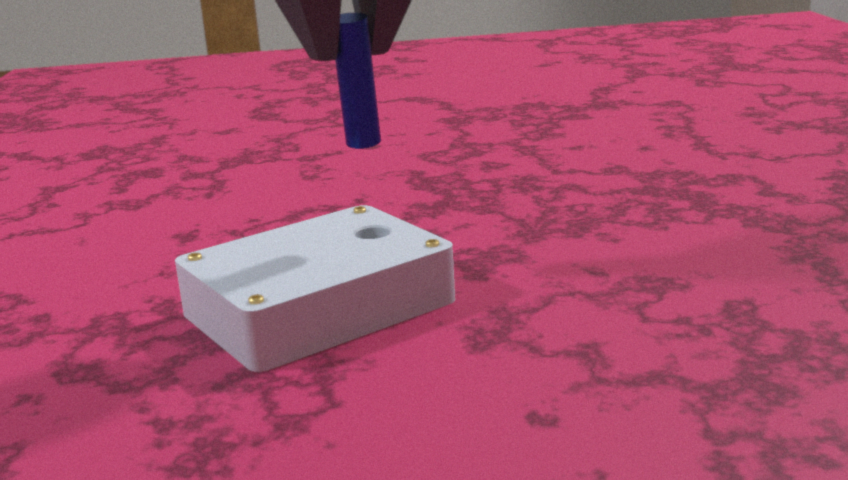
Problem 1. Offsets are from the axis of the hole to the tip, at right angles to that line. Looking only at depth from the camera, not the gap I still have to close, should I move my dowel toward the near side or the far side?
Toward the far side.
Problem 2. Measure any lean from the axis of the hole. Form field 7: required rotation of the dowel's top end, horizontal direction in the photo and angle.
Right, 2°
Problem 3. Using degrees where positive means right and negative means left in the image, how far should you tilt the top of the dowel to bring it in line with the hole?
2°
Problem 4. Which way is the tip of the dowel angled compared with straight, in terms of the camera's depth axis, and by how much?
Away from the camera, 7°
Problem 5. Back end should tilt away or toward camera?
away
